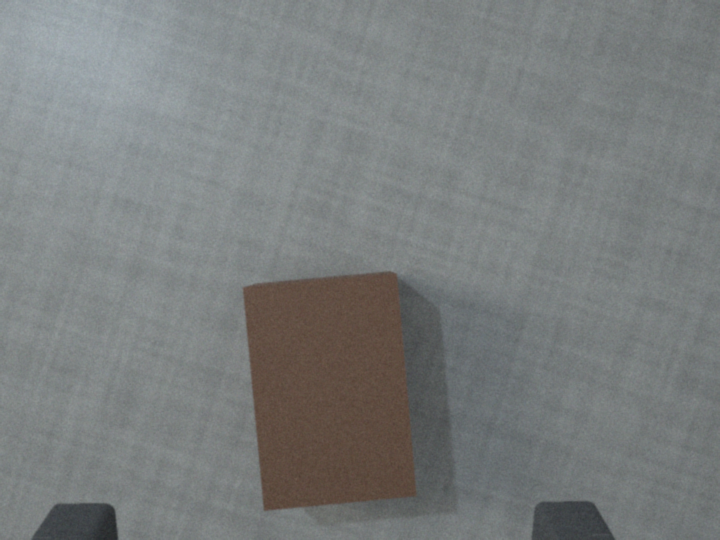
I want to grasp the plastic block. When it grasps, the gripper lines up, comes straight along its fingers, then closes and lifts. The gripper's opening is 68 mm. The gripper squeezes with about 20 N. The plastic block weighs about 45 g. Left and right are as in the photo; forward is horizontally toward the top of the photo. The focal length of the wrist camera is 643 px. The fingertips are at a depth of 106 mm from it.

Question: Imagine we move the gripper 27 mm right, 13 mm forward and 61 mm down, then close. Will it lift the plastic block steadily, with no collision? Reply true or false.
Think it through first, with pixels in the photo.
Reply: Open fingertips: (308, 381) and (568, 381)
Their height above the table: 16 mm
Way in: a finger hits the plastic block at (300, 420).
Answer: false

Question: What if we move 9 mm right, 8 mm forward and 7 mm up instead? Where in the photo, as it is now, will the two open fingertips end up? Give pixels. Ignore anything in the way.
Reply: (159, 499) and (598, 498)
